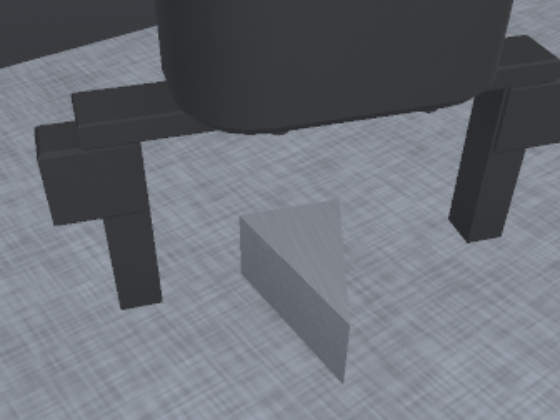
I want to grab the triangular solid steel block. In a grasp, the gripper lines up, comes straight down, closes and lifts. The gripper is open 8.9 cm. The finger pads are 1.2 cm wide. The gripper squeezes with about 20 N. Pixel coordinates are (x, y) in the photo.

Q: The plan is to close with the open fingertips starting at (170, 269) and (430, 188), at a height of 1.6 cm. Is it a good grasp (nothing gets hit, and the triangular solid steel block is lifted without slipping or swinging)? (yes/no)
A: yes
